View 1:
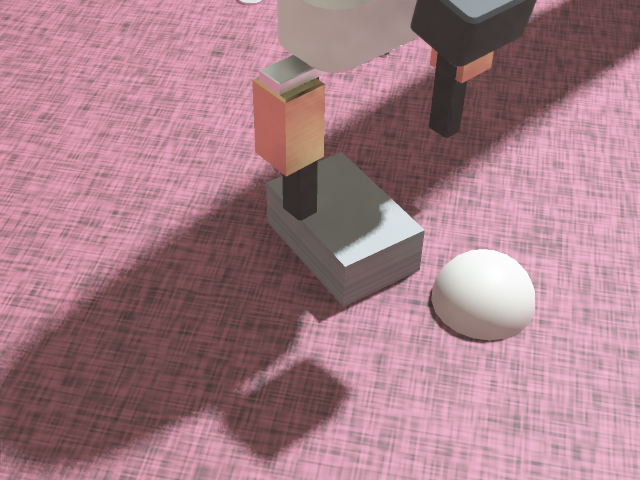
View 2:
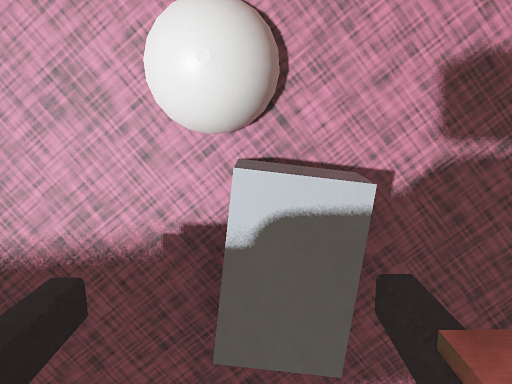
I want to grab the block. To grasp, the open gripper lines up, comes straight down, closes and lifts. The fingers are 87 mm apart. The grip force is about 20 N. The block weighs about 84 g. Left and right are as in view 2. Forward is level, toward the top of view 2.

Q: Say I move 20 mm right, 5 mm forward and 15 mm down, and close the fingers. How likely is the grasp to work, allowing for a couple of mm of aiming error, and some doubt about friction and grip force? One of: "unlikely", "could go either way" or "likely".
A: could go either way

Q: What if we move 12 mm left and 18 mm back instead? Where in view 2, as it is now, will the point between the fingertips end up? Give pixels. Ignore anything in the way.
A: [190, 351]
